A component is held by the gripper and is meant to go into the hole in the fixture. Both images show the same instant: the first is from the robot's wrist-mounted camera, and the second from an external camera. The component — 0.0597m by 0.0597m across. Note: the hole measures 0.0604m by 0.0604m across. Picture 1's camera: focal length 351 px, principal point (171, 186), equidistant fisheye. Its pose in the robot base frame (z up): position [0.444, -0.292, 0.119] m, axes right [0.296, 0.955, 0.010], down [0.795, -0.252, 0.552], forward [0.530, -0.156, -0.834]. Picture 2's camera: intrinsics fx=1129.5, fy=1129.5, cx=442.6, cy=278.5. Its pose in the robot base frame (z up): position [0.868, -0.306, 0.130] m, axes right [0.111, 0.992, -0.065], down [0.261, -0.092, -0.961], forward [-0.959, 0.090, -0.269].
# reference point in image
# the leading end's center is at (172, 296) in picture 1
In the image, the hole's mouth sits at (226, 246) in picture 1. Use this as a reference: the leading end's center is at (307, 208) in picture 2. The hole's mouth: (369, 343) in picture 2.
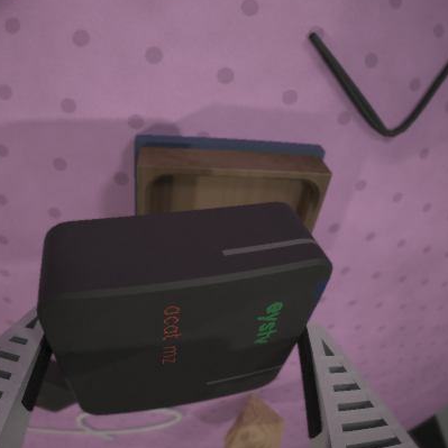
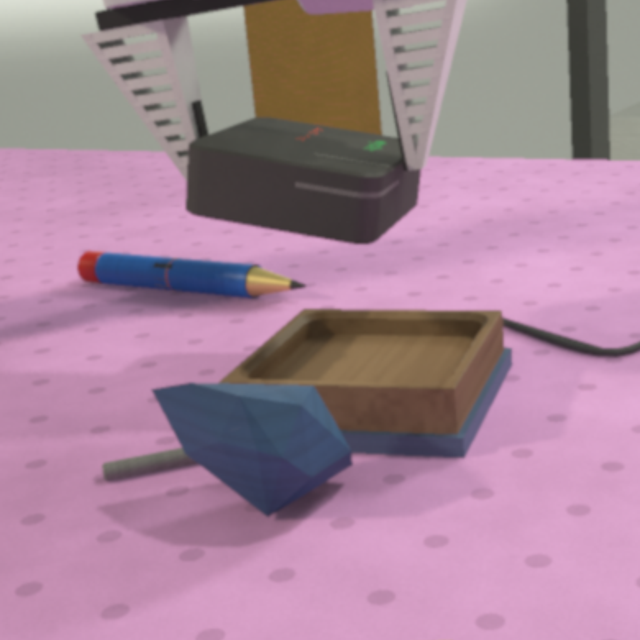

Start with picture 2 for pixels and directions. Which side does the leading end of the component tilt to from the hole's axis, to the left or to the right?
left
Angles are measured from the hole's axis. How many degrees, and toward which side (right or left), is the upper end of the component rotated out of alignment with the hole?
10° to the right
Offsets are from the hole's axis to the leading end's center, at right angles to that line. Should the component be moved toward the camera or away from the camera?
toward the camera
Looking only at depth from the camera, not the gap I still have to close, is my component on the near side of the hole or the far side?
It's on the far side.
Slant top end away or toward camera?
away
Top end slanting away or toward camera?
toward
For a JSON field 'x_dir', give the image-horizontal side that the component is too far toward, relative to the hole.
left
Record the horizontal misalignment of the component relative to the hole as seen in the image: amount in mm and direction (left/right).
15.3 mm left
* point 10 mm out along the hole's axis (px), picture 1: (230, 264)
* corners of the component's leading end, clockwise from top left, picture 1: (43, 223), (293, 200), (250, 334), (82, 358)
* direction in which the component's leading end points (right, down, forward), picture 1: [-0.19, -0.54, 0.82]
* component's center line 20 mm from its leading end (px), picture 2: (312, 146)
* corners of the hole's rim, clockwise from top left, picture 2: (238, 376), (310, 312), (486, 314), (442, 381)
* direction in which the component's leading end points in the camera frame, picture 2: [-0.12, 0.95, 0.30]
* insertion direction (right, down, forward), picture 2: [0.07, 0.96, 0.27]
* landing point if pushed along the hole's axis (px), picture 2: (318, 325)
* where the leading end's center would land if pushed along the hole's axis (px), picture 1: (171, 210)
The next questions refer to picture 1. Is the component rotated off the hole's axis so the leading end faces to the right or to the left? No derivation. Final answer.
left
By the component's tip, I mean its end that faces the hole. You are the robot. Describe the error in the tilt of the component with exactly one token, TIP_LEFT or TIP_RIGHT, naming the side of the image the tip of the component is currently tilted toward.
TIP_LEFT
